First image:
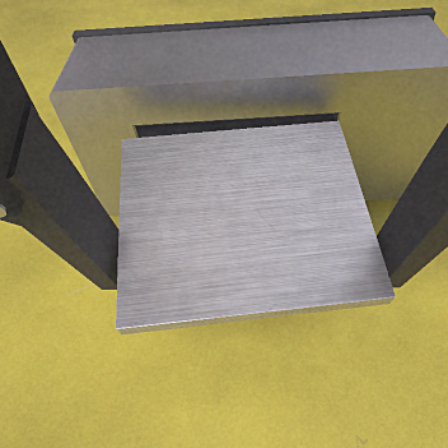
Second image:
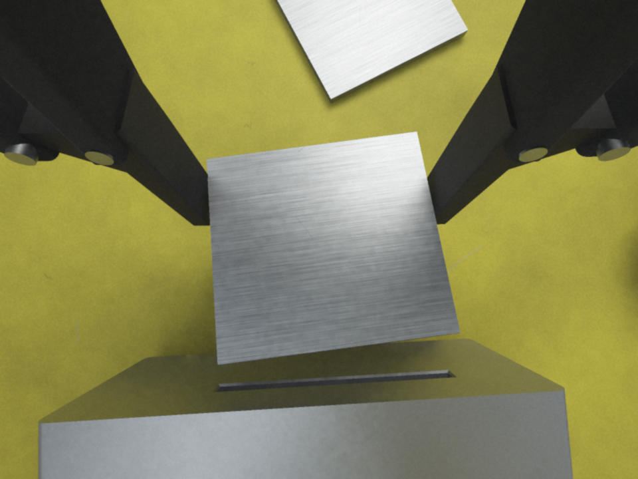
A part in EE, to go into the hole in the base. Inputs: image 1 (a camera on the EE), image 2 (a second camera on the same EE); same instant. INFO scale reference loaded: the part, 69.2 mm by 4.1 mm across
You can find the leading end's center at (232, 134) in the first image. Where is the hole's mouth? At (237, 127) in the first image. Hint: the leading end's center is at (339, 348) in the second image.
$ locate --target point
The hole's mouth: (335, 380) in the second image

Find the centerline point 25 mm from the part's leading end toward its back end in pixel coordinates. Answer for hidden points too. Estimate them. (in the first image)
(241, 195)
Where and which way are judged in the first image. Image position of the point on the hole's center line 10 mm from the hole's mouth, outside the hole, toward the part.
(237, 144)
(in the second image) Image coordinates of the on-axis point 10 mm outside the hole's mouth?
(333, 346)
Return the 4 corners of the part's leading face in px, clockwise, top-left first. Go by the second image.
(217, 365), (222, 362), (454, 331), (460, 333)
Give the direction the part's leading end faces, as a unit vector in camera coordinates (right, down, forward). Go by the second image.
[0.13, 0.97, -0.21]
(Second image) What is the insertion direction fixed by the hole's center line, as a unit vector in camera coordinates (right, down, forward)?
[0.05, 1.00, -0.06]
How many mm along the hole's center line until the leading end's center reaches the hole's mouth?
10.4 mm
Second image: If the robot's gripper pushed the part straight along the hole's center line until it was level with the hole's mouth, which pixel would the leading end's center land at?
(341, 385)
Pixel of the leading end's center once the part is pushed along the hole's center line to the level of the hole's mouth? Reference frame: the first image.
(232, 117)
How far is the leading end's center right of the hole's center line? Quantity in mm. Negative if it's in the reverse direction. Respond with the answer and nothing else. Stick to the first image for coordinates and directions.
-1.6
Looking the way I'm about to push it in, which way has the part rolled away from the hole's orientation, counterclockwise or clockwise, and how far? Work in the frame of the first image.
Clockwise, 2°.
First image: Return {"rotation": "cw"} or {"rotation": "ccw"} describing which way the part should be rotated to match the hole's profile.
{"rotation": "ccw"}
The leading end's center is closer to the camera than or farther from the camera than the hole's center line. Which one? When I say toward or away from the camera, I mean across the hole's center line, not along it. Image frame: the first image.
closer
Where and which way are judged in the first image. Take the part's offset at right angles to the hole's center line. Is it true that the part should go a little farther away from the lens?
Yes
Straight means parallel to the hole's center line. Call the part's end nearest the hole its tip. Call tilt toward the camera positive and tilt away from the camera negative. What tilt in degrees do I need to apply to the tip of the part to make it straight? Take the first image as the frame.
-9°
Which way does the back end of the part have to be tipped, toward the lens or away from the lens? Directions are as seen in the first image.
Toward the lens
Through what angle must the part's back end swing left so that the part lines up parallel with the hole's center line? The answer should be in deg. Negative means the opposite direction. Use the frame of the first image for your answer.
5
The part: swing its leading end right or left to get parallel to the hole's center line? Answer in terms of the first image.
right
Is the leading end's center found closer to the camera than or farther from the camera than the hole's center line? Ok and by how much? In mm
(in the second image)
3.5 mm closer
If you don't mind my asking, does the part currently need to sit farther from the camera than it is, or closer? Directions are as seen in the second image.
farther
